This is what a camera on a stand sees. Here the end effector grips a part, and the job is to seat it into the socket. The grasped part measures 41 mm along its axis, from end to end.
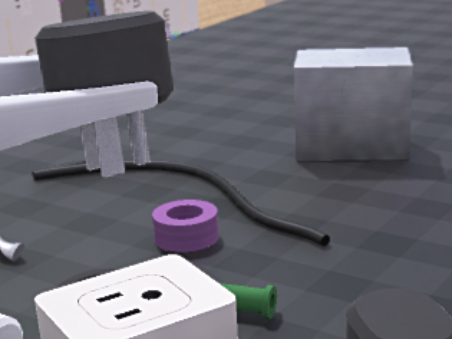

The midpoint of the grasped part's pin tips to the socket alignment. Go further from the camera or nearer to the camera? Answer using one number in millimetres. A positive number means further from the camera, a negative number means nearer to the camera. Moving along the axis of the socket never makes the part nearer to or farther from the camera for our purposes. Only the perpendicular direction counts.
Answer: 0

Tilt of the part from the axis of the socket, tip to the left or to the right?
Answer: right

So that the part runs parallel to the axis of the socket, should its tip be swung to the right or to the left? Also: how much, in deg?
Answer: left, 3.1 degrees

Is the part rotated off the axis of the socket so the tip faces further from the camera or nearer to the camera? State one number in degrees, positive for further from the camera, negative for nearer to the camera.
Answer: -6.9

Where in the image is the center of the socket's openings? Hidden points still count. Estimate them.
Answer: (134, 300)

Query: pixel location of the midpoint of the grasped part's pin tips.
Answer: (123, 167)

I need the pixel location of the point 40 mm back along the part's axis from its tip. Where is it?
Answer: (99, 23)

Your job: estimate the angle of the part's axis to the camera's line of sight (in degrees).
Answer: 77.4 degrees

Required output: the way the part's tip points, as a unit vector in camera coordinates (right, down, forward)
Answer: [0.12, 0.95, 0.30]

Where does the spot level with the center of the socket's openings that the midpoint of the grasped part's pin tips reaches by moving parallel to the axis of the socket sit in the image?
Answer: (137, 299)

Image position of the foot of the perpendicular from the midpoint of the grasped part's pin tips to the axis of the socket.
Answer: (119, 168)
